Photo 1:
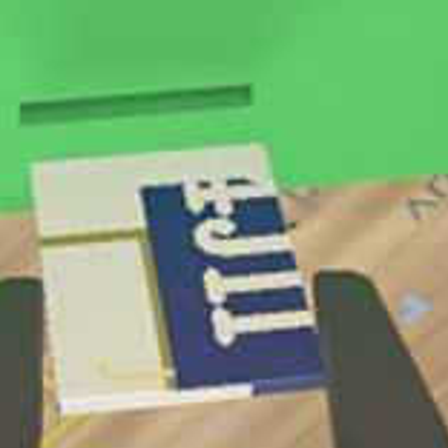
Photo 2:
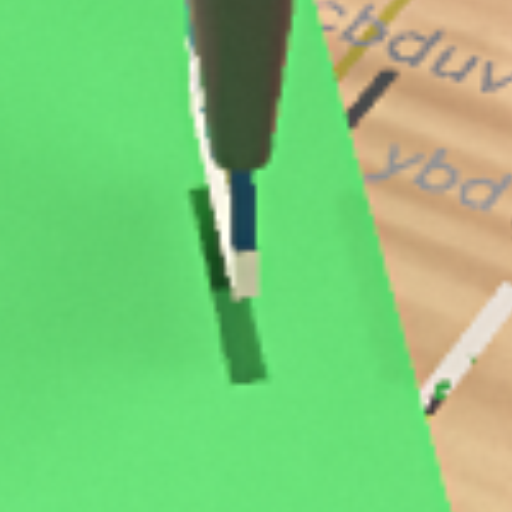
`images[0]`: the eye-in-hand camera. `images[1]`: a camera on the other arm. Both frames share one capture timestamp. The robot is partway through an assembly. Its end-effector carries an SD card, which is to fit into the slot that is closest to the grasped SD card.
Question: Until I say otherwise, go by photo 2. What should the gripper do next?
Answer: It's lined up and straight, so slide it straight in.
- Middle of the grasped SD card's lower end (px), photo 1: (147, 159)
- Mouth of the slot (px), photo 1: (136, 107)
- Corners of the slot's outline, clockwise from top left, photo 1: (19, 105), (252, 86), (251, 109), (21, 128)
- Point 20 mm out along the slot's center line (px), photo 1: (162, 235)
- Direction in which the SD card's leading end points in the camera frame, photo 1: [-0.11, -0.68, 0.72]
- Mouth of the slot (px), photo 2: (228, 279)
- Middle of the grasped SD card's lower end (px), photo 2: (224, 202)
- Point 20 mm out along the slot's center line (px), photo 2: (218, 93)
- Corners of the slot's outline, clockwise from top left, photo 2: (189, 185), (224, 181), (268, 377), (232, 382)
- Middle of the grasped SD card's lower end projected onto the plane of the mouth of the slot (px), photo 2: (228, 279)
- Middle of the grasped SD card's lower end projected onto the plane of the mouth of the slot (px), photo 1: (136, 107)
